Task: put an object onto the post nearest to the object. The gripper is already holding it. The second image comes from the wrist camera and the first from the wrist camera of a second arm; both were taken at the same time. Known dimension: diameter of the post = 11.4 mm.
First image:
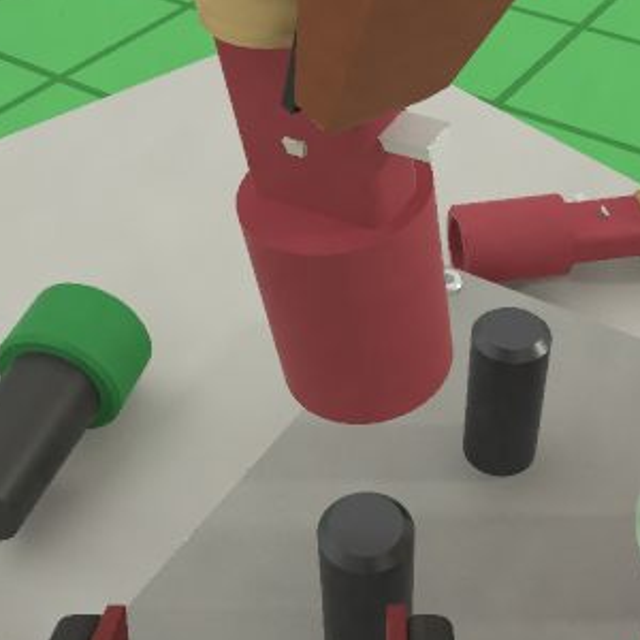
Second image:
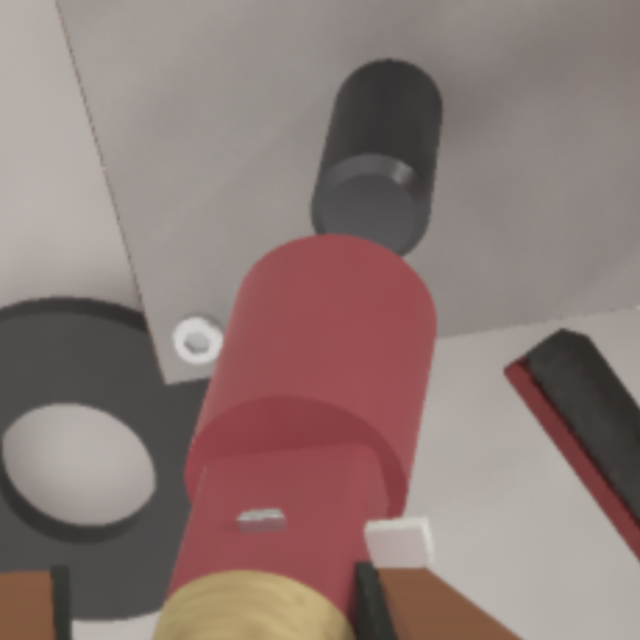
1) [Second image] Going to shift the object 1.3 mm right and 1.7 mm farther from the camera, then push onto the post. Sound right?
Not yet. Swing the object's back end 8° closer to the camera, pivoting on its leading end. Then make that move, and slide it straight on.
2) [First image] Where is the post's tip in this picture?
[365, 524]
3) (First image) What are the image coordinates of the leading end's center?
[368, 358]
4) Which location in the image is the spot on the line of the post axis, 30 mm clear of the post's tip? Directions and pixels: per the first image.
[361, 336]
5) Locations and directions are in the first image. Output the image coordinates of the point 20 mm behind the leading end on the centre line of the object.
[338, 208]
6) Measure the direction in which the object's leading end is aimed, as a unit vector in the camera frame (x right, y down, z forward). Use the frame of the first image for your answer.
[0.12, 0.72, 0.68]
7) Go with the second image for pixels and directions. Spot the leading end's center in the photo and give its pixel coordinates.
[334, 321]
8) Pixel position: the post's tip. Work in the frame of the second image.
[369, 217]
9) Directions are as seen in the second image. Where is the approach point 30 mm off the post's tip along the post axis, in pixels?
[341, 370]
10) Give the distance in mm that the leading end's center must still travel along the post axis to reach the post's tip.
25.0 mm
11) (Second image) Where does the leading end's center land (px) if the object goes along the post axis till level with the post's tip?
[358, 198]
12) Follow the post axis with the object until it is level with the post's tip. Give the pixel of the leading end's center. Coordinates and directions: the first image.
[370, 509]
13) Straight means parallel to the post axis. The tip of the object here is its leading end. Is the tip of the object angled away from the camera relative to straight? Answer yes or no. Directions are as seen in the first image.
yes
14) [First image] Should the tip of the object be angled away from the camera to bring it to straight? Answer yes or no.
no
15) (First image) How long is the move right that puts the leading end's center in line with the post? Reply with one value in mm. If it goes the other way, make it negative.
-0.6
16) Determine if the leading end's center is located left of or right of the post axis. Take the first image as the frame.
right
